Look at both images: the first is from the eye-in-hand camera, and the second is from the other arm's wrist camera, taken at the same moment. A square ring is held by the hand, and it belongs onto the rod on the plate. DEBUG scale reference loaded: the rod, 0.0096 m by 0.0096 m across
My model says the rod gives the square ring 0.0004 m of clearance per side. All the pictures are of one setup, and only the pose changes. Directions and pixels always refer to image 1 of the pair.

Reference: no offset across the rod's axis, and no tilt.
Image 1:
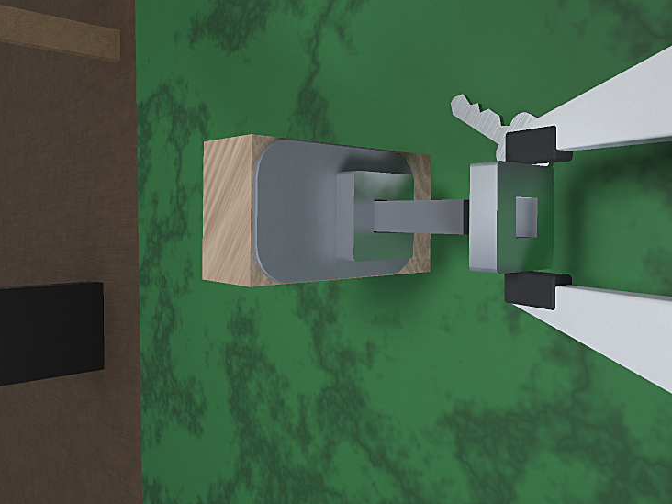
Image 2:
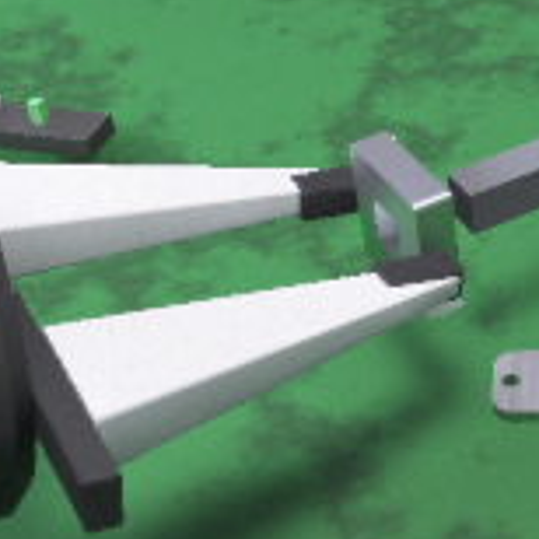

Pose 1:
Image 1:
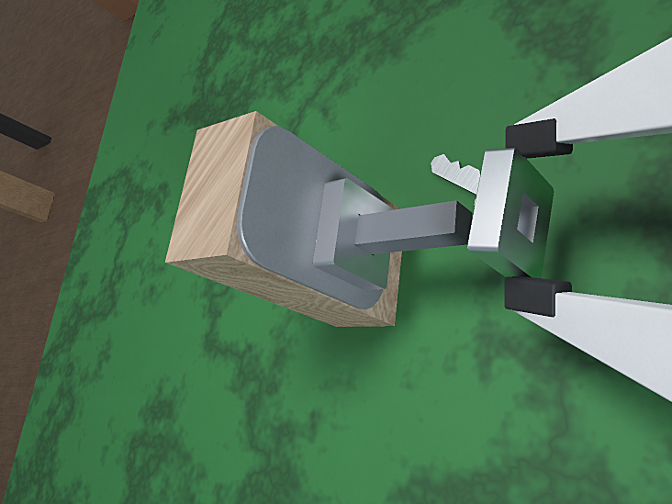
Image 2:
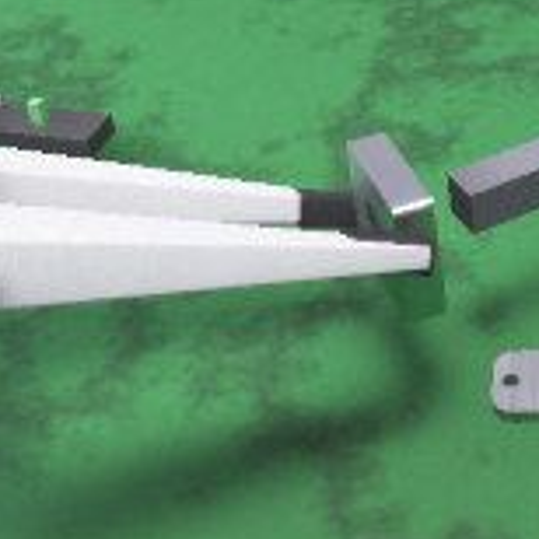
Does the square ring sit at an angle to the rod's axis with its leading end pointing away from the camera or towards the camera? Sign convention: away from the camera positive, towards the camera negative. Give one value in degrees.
3
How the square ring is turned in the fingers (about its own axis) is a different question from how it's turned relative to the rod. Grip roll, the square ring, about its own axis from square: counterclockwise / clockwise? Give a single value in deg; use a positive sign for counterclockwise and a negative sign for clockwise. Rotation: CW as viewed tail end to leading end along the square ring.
-21
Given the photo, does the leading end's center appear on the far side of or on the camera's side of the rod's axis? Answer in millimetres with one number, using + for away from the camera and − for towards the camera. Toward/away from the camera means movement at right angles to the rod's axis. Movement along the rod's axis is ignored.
0
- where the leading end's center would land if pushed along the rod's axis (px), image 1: [463, 221]
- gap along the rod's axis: 10 mm

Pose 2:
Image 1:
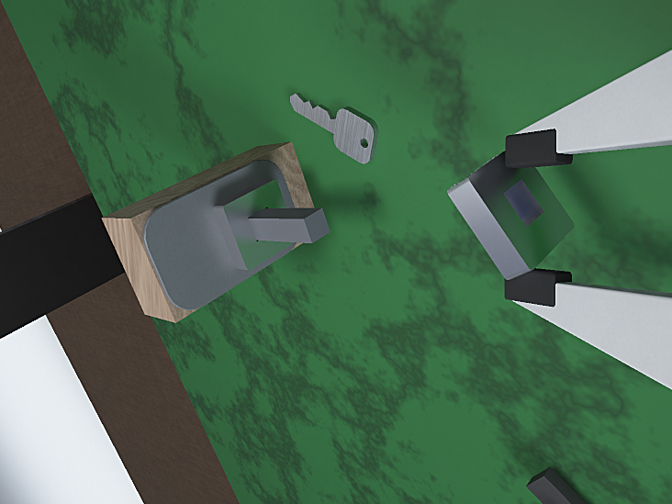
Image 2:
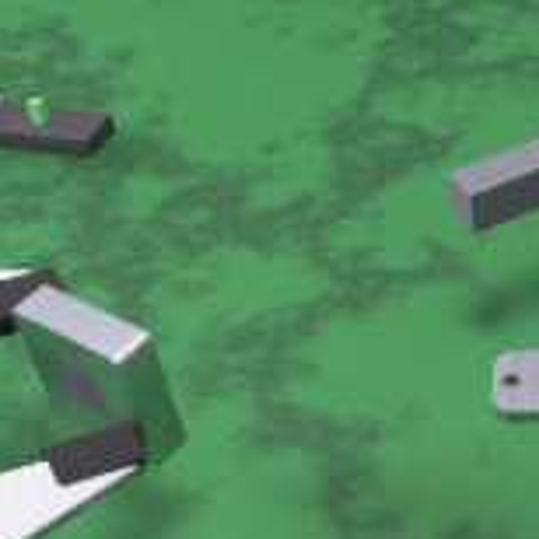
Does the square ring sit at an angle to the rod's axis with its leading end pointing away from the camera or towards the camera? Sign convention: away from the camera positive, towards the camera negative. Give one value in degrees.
8
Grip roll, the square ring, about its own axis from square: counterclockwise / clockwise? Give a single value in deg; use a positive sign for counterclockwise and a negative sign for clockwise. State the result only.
26
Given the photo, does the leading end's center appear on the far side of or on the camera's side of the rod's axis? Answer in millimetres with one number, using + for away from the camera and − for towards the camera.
1
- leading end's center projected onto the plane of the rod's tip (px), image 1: [318, 214]
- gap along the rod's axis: 75 mm
